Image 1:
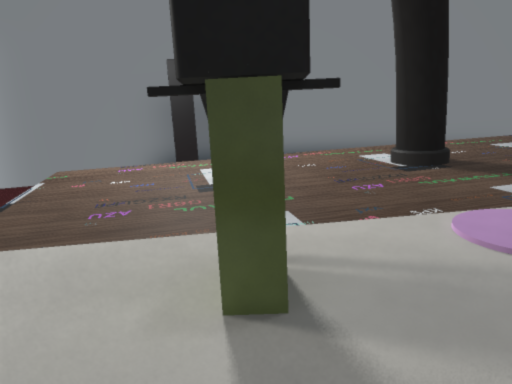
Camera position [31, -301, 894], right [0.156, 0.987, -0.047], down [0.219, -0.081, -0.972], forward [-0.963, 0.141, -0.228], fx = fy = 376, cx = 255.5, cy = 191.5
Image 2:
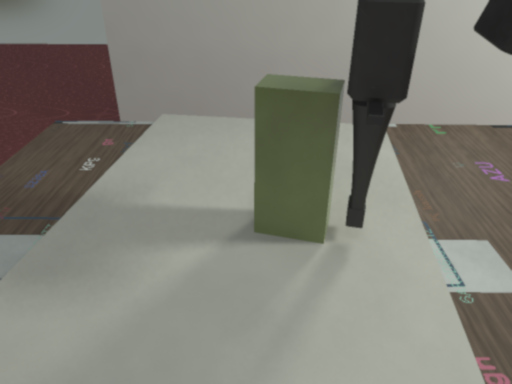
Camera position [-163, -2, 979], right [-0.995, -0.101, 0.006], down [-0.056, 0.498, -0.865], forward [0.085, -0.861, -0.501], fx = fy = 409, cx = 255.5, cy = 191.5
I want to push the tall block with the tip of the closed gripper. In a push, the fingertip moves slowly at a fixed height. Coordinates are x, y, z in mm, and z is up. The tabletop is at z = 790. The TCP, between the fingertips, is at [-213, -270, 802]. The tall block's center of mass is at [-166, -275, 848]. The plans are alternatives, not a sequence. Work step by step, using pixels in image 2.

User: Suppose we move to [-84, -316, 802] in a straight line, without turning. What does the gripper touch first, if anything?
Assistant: Path of the gripper's tip: [354, 220] to [201, 182]
Height above the table: 12 mm to 12 mm
After 6 mm, the body of the gripper hits the tall block at [345, 79].
Answer: The tall block

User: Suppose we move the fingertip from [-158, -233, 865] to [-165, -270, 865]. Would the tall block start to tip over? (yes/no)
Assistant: Center of mass: [296, 161]
Path: [284, 165] to [295, 142]
The push is 75 mm up, and the edge of the base is 17 mm past the center of mass.
Tipping takes table friction over about 0.2, and most tables have more.
Answer: yes

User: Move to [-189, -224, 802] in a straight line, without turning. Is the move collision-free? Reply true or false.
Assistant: Path of the gripper's tip: [354, 220] to [326, 256]
Height above the table: 12 mm to 12 mm
After 19 mm, the body of the gripper hits the tall block at [343, 83].
Answer: false

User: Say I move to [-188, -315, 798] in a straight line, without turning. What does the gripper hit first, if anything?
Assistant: Path of the gripper's tip: [354, 220] to [319, 193]
Height above the table: 12 mm to 8 mm
After 9 mm, the body of the gripper hits the tall block at [345, 80].
Answer: The tall block
